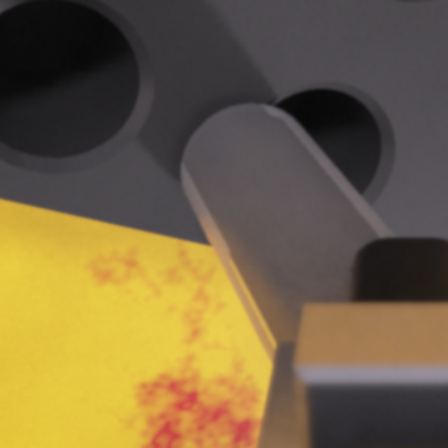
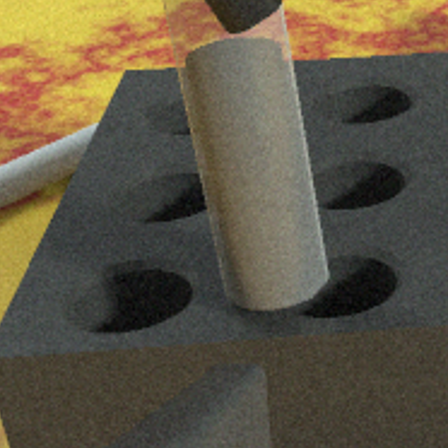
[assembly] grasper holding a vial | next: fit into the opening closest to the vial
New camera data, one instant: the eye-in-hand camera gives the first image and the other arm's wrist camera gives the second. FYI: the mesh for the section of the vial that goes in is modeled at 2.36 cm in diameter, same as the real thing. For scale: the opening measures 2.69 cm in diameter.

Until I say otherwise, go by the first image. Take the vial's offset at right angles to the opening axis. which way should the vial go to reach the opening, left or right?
right
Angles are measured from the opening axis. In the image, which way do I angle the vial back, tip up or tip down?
Tip up
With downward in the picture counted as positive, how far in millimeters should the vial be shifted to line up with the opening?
+3 mm
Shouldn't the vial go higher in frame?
No
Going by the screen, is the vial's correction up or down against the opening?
The correction is down on the screen.
